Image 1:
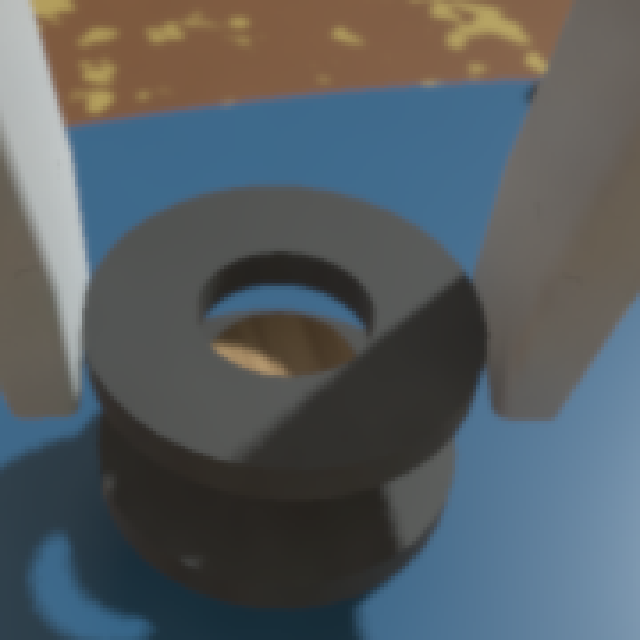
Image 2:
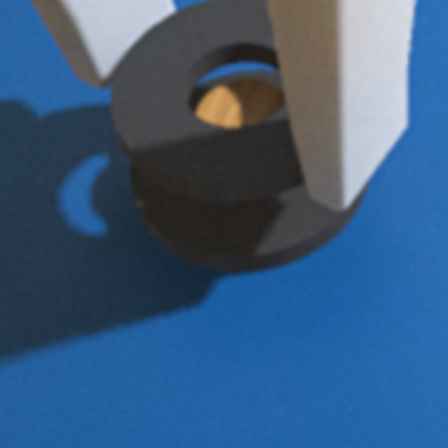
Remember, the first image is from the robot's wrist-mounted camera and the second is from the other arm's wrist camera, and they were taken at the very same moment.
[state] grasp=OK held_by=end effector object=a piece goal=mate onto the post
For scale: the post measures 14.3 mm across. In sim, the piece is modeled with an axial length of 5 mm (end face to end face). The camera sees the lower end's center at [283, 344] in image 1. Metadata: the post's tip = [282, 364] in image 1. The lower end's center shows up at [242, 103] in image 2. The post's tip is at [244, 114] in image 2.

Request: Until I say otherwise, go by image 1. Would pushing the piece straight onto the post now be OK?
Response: Yes. It's lined up and straight, so slide it straight on.
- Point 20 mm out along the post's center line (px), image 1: [293, 203]
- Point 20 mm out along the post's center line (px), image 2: [229, 24]
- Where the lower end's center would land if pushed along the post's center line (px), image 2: [244, 114]
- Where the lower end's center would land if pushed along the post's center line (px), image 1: [282, 364]
